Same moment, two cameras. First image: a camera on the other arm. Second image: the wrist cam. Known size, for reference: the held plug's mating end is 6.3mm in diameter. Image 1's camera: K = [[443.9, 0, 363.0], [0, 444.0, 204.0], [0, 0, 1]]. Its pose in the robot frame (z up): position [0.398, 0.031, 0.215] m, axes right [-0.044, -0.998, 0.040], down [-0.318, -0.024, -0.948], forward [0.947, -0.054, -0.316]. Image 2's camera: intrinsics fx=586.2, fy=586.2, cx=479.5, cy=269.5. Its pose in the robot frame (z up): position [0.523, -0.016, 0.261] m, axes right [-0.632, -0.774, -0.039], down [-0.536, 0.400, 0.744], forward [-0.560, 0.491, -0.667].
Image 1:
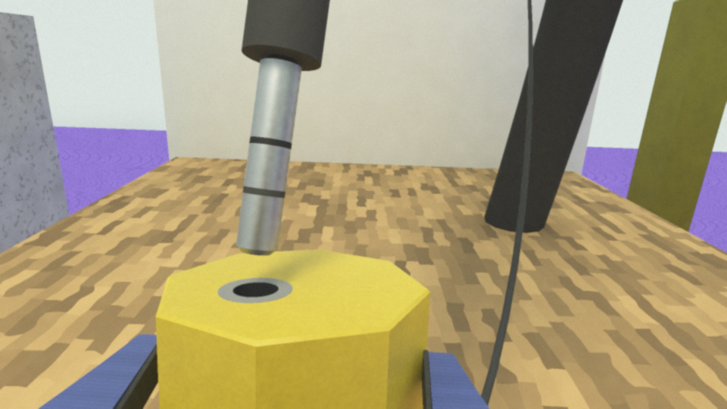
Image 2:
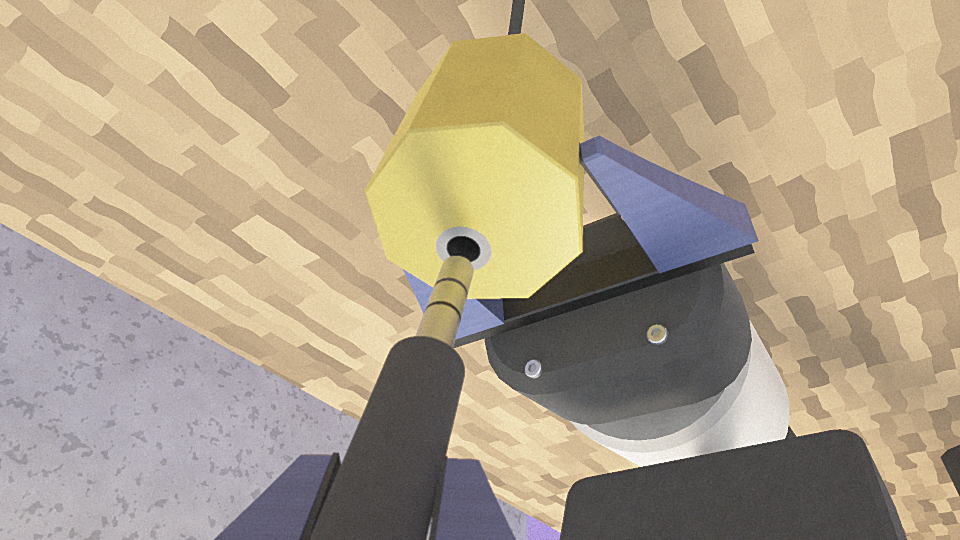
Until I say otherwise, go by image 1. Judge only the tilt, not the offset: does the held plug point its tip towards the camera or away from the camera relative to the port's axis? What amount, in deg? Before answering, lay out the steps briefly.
If it were straight, the held plug would be seen about 75° from end-on
It's seen about 81° from end-on
Its rear end leans 81 - 75 = 6° away from the camera, so its tip points towards the camera
Answer: Towards, 6°
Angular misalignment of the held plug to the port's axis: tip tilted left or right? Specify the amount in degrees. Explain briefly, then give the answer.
Tip at [256, 252]
30 mm back along its center line: [281, 59]
If it were straight, that would be at [255, 50]
The difference has a component of 27.3 px right
At about 6.9 px/mm, that's 27.3 / 6.9 = 4.0 mm
Its rear end leans asin(4.0 / 30) = 8° that way, so its tip points left
Answer: Left, 8°
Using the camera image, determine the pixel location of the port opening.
[255, 289]
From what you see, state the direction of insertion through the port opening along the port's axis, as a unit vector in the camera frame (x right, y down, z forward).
[-0.03, 0.99, 0.15]
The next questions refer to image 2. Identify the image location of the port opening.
[463, 249]
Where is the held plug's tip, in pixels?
[458, 267]
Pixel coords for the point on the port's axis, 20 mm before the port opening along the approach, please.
[444, 319]
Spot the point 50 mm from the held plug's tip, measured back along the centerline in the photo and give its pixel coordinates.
[390, 474]
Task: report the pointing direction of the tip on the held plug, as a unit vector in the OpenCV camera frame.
[0.13, -0.51, 0.85]
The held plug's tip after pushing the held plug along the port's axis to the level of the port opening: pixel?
[463, 249]
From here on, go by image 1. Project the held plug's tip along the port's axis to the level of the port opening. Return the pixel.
[256, 289]
